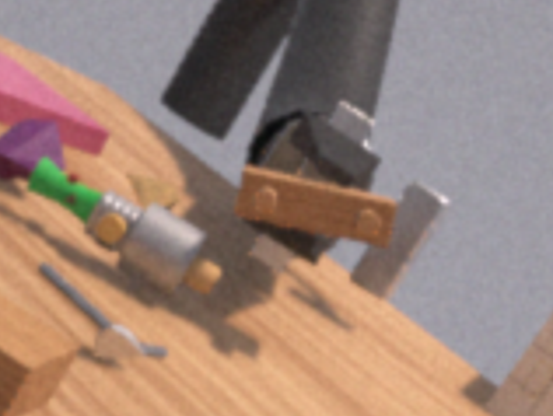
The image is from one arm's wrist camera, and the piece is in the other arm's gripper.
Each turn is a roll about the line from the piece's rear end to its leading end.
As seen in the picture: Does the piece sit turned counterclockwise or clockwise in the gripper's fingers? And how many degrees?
19° counterclockwise

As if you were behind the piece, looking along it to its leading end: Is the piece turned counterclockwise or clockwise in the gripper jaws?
clockwise
